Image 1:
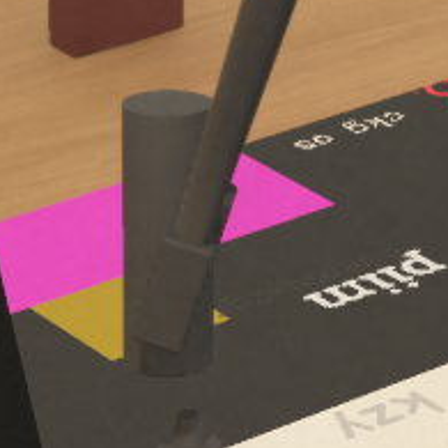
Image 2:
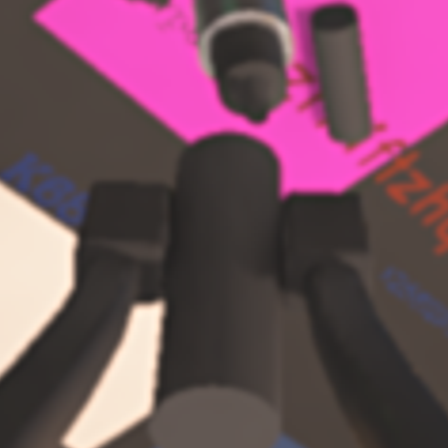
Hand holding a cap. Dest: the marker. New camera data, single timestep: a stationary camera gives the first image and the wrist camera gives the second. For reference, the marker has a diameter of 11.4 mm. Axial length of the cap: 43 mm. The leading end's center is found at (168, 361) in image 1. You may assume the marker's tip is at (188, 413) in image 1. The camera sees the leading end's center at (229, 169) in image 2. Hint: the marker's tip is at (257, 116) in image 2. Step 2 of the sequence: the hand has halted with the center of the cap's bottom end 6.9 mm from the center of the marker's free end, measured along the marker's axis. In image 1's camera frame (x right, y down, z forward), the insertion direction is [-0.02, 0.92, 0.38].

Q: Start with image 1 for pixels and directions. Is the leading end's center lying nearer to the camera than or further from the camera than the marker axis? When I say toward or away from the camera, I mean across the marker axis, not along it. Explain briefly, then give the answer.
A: Image 1: leading end at (168, 361), marker at (188, 413)
Image 2: leading end at (229, 169), marker at (257, 116)
Let g be the gap along the axis, d the offset away from image 1's camera, and s the offset to the right in image 1
s ≈ -3.0 mm
In image 1 it looks 8.3 mm out along the axis: 0.88 g + 0.48 d = 8.3
In image 2 it looks -4.9 mm across the axis (right is positive): -1.0 d + 0.05 s = -4.9
Solving: g = 6.8 mm, d = 4.8 mm
=> Further
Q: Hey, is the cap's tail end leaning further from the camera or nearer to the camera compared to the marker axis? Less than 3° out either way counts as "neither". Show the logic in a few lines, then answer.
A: If it were straight, the cap would be seen about 62° from end-on
It's seen about 69° from end-on
Its tail end leans 69 - 62 = 7° further from the camera, so its leading end points nearer to the camera
=> Further
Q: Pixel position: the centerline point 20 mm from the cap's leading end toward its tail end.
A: (168, 243)
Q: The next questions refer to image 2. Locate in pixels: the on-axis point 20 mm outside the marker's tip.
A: (274, 215)
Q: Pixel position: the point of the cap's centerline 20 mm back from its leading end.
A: (223, 275)
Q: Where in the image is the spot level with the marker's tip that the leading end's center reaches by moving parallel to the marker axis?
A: (225, 137)
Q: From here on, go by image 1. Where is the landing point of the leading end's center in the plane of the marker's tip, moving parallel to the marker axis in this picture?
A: (169, 399)
